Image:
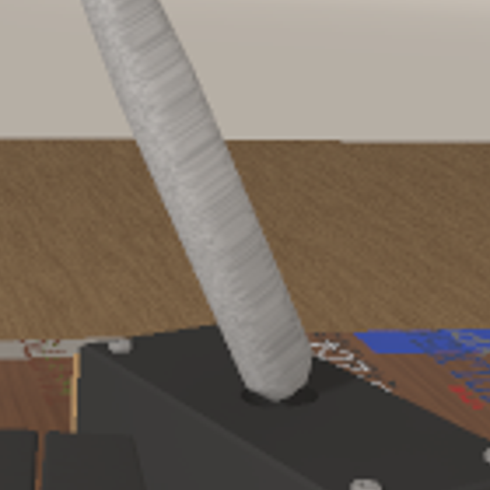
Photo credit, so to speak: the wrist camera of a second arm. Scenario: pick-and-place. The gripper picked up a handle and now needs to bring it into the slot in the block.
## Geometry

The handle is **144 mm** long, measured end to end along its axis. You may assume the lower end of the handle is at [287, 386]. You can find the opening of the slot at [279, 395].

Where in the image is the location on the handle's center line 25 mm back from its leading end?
[234, 265]
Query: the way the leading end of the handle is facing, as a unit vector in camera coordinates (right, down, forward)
[0.39, 0.85, 0.36]
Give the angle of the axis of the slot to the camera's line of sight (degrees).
69
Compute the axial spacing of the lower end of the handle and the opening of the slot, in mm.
2
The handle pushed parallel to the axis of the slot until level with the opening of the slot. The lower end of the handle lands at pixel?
[286, 398]
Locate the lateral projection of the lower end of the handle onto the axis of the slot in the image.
[280, 383]
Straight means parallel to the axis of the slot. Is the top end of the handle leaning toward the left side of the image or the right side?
Left side
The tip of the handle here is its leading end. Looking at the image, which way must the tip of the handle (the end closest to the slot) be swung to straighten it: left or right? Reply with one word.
left
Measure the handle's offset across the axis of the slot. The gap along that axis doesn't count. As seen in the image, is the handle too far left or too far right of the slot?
Too far right
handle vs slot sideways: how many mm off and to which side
1 mm, right
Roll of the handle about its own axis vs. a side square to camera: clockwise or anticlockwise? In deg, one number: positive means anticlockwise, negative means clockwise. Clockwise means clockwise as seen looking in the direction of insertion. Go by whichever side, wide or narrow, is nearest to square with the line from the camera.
31
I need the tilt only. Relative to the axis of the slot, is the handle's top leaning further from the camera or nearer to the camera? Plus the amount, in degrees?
13° nearer
